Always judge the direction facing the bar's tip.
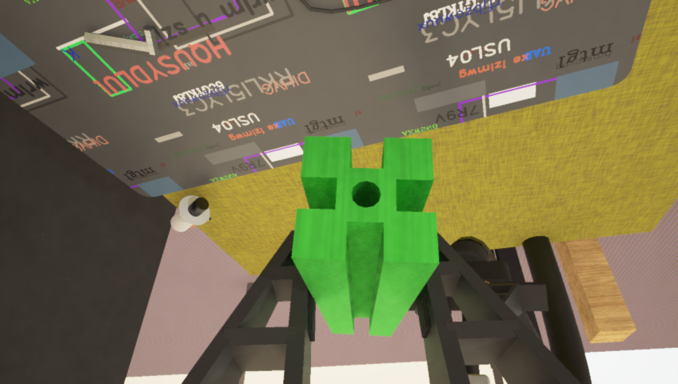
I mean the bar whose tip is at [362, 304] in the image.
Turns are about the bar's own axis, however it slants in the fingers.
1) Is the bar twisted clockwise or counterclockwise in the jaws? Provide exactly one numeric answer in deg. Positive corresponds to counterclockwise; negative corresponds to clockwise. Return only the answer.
5
